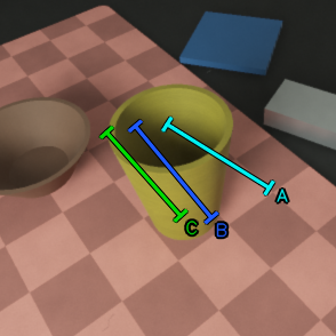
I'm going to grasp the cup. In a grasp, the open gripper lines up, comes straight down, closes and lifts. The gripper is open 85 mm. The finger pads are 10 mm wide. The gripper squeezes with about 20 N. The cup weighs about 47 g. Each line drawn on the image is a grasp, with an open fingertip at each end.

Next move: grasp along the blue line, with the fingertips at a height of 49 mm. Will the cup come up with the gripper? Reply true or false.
true
